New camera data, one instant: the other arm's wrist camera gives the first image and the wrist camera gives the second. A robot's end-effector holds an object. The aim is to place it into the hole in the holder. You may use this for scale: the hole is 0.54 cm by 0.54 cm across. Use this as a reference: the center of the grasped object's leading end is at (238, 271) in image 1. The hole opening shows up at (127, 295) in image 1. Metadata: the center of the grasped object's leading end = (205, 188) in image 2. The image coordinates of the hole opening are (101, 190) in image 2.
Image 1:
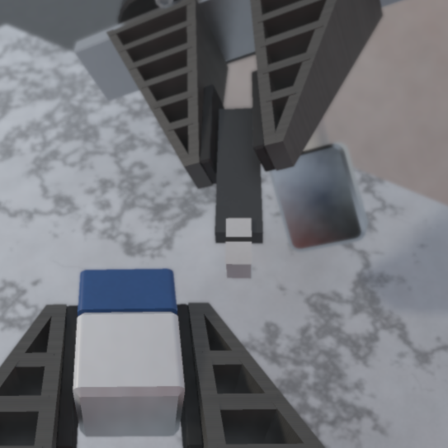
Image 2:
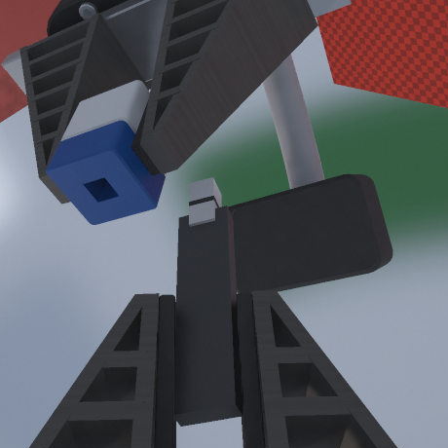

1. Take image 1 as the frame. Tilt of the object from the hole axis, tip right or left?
Left
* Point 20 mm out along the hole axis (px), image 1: (125, 219)
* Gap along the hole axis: 0.05 cm
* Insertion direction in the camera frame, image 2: [0.17, -0.68, 0.71]
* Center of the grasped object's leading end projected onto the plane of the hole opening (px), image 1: (239, 273)
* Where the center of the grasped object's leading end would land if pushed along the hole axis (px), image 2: (206, 186)
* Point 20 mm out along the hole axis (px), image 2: (70, 267)
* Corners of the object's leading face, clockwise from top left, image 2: (189, 182), (213, 176), (221, 193), (198, 199)
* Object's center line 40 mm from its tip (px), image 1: (238, 130)
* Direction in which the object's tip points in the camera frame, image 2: [0.01, -0.68, 0.74]
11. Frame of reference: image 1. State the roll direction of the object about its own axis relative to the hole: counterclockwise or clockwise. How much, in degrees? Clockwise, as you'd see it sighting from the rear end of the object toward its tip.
Clockwise, 9°
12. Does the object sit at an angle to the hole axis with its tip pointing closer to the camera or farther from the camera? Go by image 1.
Farther
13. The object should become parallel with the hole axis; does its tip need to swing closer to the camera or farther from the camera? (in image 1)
Closer
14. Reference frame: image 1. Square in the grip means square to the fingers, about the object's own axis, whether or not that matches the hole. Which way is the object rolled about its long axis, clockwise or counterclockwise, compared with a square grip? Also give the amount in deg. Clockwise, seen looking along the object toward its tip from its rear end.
Counterclockwise, 18°
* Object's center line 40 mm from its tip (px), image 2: (207, 376)
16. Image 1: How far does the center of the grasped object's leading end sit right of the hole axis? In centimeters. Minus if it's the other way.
2.14
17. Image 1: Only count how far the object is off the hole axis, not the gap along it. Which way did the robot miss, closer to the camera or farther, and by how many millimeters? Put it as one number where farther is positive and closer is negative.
-3.7 mm
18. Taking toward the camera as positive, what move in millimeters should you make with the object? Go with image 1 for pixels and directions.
-3.7 mm
